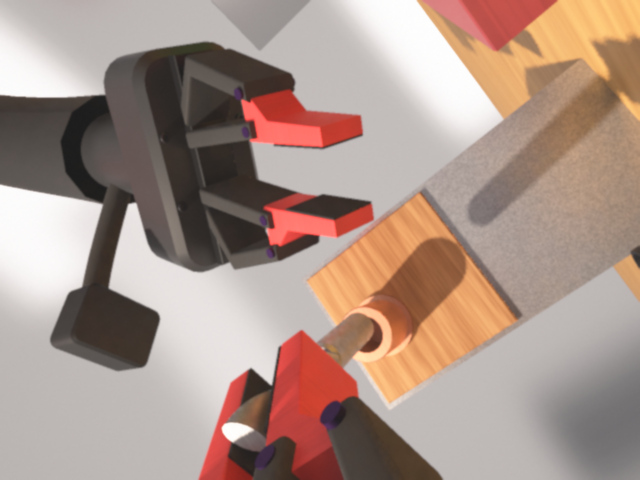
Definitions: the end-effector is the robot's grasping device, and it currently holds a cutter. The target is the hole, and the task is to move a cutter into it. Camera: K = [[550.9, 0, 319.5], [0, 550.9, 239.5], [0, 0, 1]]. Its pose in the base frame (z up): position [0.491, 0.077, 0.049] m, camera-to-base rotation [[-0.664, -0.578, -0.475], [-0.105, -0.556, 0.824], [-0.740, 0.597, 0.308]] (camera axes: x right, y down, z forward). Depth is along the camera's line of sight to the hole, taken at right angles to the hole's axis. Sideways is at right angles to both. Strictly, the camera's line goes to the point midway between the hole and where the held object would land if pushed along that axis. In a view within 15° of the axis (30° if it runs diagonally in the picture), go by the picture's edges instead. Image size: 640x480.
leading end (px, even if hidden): (359, 326)
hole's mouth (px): (365, 334)
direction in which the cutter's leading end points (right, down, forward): [0.33, -0.11, 0.94]
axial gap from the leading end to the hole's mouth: 11.7 mm
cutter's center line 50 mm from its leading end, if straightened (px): (300, 354)
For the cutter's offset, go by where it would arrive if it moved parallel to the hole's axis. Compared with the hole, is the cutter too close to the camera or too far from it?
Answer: Too close
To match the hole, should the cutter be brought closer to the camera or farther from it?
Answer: Farther
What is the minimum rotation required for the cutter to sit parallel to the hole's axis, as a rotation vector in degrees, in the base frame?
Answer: [1, 1, 7]
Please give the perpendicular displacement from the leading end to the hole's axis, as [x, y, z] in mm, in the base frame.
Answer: [-2.1, -2.0, 4.1]
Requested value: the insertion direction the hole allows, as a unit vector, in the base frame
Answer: [-0.69, 0.72, 0.00]
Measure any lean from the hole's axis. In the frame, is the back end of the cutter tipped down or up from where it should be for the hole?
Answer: down
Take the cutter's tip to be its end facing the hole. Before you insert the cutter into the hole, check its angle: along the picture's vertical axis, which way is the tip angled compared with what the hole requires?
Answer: Up
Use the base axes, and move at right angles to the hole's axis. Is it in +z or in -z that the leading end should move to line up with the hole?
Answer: +z
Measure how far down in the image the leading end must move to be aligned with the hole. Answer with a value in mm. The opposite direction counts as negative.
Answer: 3.4
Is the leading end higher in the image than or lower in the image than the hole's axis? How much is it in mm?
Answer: higher, 3.4 mm
